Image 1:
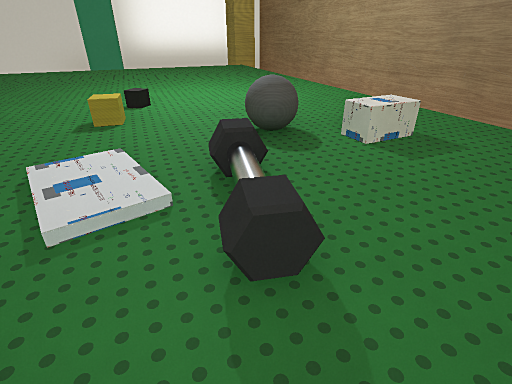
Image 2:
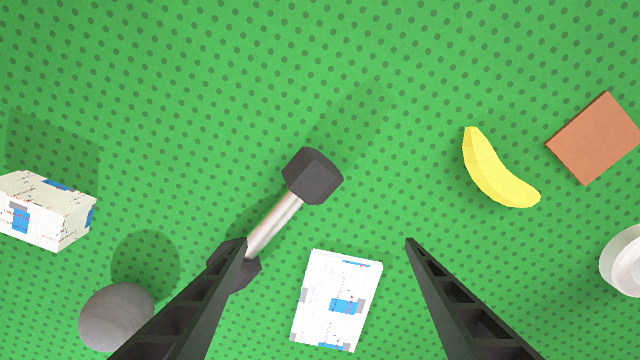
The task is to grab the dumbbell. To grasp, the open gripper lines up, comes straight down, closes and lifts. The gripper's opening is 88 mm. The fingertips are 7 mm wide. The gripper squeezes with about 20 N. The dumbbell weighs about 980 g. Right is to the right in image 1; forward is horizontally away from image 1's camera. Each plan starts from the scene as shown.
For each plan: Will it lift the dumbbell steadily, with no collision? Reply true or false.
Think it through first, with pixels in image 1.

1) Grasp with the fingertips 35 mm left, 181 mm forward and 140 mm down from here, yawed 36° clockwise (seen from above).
Open fingertips: (184, 140) and (267, 133)
Their height above the table: 25 mm
Way in: clear.
Between the pads: nothing. They close 6 mm to the side of it.
Answer: false

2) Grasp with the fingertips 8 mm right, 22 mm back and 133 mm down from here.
Open fingertips: (211, 321) and (328, 216)
Their height above the table: 32 mm
Way in: clear.
The fingers overlap it by 9 mm from their tips.
They only catch its edge, so the first finger pushes it aside.
Answer: false
